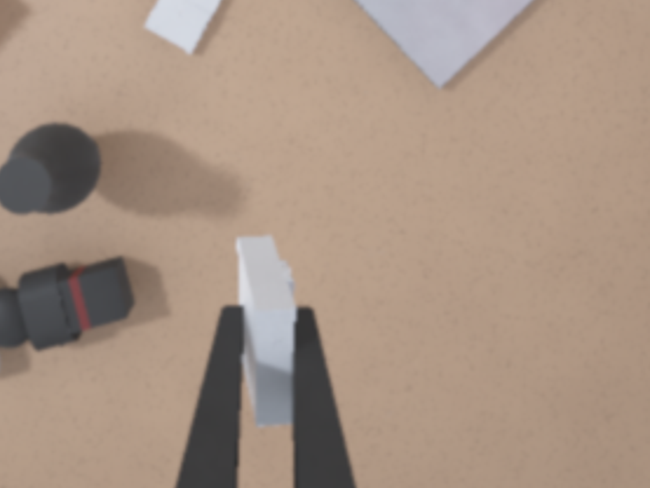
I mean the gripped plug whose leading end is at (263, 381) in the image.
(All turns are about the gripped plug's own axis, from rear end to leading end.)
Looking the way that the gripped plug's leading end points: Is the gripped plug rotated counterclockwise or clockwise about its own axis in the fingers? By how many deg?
counterclockwise, 8°

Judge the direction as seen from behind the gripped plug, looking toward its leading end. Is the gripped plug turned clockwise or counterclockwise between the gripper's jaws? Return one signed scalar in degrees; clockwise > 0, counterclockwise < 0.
-8
